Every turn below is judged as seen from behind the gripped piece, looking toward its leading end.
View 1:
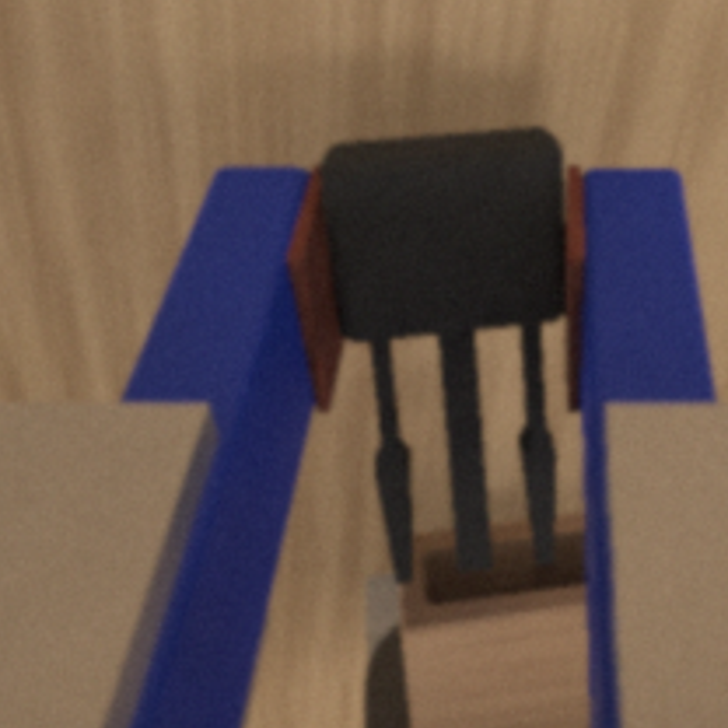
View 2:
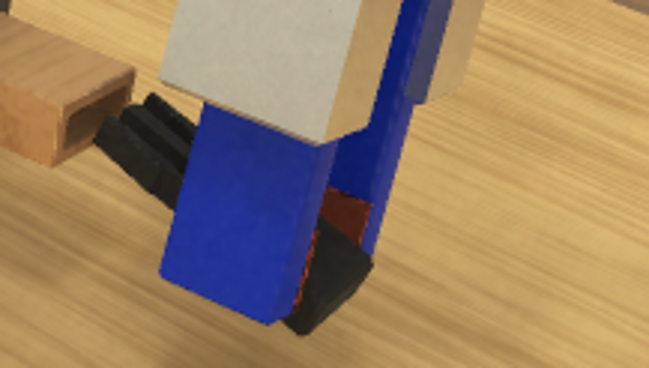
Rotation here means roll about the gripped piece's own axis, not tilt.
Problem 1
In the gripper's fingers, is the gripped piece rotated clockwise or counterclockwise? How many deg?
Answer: 8.0° counterclockwise
